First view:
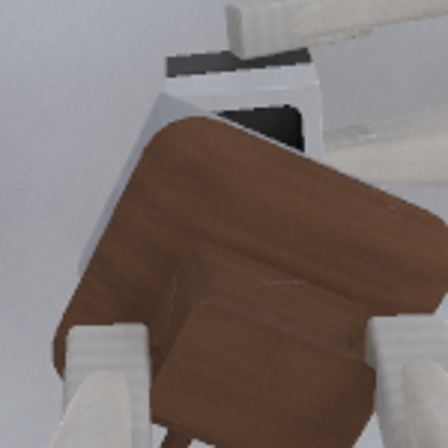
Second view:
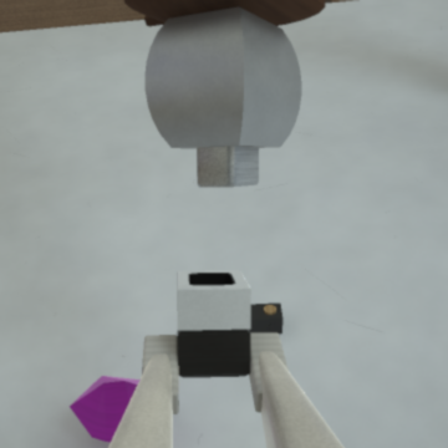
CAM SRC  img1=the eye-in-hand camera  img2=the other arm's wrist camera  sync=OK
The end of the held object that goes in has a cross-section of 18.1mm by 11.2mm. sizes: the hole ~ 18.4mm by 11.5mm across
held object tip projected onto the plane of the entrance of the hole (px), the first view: (225, 116)
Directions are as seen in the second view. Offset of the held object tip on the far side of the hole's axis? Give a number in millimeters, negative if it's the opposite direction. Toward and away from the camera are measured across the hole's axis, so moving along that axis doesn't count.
3.6
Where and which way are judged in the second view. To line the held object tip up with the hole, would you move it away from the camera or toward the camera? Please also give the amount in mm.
3.6 mm toward
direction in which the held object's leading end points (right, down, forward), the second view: [0.02, 0.97, 0.24]
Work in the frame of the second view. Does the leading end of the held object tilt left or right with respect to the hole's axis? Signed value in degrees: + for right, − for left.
0
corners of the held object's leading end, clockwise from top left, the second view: (195, 187), (225, 184), (260, 184), (232, 187)
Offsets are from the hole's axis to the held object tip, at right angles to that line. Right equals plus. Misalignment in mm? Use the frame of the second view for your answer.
4.9 mm
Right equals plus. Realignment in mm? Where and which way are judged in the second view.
-4.9 mm
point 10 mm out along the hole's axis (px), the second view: (210, 241)
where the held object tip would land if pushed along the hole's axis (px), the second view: (228, 276)
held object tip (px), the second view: (228, 185)
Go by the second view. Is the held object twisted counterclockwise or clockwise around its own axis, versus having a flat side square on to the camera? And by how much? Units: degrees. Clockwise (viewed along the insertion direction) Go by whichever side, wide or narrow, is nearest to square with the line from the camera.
26° clockwise
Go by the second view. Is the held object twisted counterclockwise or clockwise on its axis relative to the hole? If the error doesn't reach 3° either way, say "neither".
clockwise
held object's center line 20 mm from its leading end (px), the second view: (228, 106)
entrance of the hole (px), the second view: (211, 278)
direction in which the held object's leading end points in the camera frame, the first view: [-0.01, -0.42, 0.91]
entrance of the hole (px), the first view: (247, 143)
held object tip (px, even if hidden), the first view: (233, 170)
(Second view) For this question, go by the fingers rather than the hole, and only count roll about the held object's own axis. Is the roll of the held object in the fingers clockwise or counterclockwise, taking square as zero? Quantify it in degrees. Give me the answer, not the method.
27° clockwise
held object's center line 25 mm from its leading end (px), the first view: (243, 240)
